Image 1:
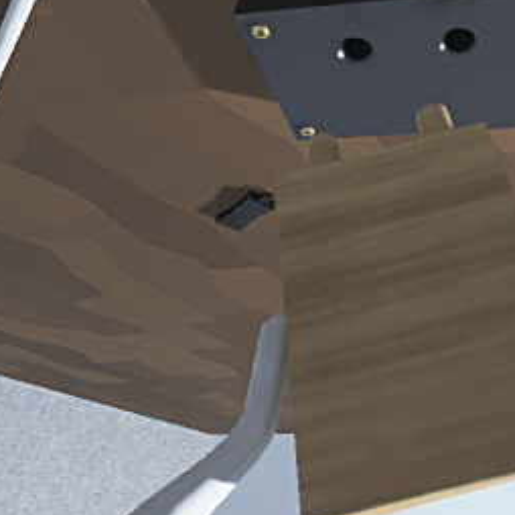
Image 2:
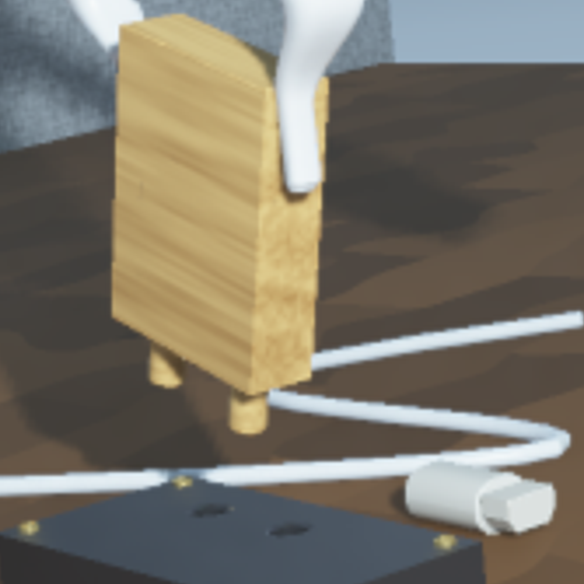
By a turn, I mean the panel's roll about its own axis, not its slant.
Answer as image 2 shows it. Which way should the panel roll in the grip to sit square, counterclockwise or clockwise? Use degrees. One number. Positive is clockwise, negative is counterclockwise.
+6.6
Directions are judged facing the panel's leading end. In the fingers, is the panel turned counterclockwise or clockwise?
clockwise
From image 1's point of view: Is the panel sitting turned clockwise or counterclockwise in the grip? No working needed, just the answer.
counterclockwise
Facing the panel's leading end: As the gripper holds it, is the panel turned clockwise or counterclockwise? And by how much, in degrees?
clockwise, 6.6°
